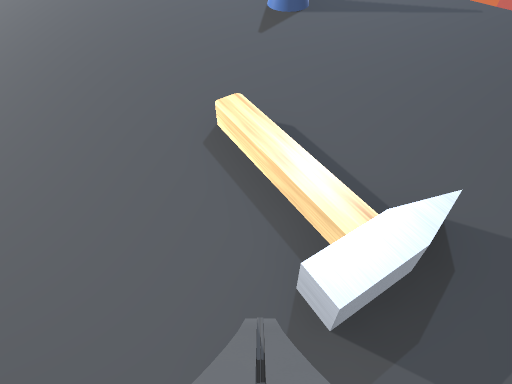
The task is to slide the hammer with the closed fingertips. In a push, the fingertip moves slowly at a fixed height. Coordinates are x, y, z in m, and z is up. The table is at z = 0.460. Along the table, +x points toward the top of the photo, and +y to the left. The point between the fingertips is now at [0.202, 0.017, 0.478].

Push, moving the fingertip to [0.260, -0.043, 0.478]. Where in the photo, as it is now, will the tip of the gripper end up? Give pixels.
[371, 215]

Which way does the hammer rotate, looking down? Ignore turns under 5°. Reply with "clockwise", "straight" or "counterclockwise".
clockwise
